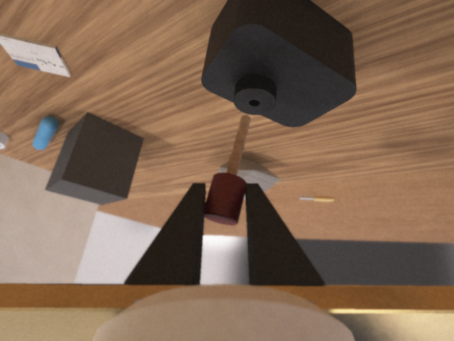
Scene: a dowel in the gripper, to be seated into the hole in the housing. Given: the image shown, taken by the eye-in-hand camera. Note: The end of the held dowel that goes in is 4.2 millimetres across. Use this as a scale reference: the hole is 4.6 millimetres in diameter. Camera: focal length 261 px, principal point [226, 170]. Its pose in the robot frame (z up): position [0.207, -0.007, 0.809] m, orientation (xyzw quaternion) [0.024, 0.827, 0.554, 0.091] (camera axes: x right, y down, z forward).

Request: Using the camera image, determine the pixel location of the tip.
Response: [246, 117]

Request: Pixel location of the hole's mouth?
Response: [254, 103]

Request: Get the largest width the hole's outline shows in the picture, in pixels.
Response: 11

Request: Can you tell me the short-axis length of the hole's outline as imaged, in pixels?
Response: 6

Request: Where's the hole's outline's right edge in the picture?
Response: [259, 103]

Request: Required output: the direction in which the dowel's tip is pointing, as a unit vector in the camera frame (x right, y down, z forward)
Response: [0.24, -0.89, 0.38]

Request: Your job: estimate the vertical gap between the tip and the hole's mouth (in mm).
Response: 7

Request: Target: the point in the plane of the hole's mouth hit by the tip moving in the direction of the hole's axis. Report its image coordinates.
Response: [247, 102]

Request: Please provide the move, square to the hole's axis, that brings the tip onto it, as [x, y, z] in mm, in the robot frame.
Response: [-2.8, 0.4, 0.0]

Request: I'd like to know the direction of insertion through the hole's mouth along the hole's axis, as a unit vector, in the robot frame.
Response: [0.00, 0.00, -1.00]

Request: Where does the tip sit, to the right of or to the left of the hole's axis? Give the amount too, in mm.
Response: 3 mm left

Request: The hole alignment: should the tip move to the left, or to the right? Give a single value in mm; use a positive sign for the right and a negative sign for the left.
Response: 3

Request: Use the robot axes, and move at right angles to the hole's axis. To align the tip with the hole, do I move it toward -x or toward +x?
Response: -x

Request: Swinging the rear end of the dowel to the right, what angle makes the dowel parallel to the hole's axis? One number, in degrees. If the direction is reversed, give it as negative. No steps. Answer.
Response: 7

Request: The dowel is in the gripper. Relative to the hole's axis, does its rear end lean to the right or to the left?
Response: left

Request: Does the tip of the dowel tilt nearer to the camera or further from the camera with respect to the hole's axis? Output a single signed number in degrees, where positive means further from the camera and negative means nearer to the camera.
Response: 1

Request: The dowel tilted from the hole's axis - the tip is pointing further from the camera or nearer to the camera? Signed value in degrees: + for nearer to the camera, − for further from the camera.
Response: -1
